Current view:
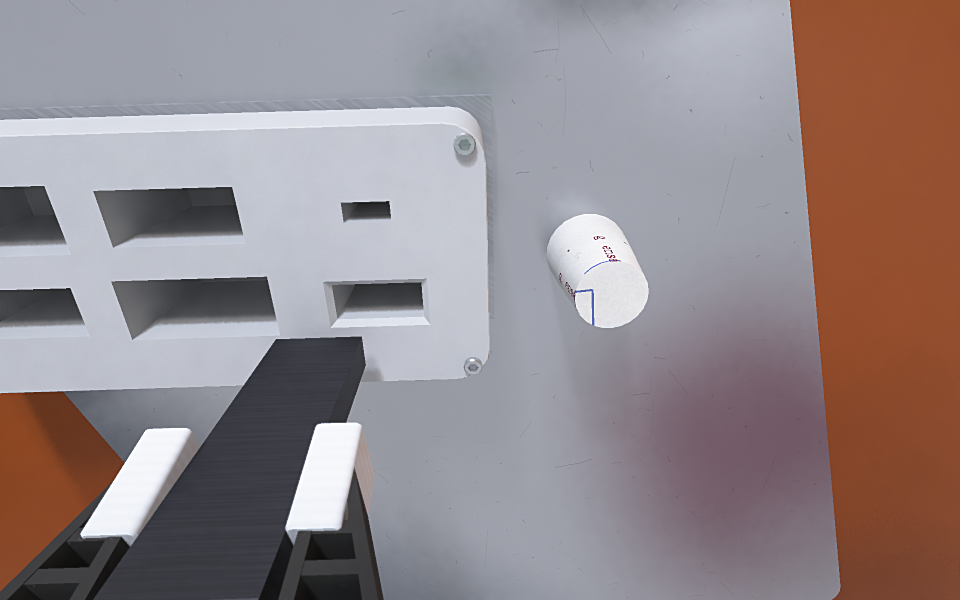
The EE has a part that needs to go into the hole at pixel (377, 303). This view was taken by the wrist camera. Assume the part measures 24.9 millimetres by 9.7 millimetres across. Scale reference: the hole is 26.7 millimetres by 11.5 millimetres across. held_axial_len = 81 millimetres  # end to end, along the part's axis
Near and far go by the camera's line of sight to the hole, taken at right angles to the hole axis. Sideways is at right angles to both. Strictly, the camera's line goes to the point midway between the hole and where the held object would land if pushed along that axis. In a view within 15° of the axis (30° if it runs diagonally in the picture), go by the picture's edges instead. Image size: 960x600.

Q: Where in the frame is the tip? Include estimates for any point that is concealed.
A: [321, 351]
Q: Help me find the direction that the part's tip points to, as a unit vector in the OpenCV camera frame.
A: [-0.02, -0.42, 0.91]
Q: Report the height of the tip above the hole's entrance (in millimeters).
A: 8 mm
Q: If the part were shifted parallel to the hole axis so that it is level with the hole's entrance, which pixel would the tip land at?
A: [328, 338]
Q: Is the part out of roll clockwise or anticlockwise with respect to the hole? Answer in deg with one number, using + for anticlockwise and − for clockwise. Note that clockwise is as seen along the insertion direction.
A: 0
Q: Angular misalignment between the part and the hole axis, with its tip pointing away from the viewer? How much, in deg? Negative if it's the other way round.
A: 1
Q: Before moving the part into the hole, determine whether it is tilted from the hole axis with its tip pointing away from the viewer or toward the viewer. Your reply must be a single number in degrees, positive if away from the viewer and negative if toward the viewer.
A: 1
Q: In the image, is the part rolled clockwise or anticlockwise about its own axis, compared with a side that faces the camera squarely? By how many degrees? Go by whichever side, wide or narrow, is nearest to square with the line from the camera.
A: Anticlockwise, 31 degrees
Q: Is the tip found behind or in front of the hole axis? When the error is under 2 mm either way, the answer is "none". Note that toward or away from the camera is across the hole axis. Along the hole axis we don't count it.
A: Behind
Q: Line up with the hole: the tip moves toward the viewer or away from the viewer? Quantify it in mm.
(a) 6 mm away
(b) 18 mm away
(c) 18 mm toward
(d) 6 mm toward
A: c
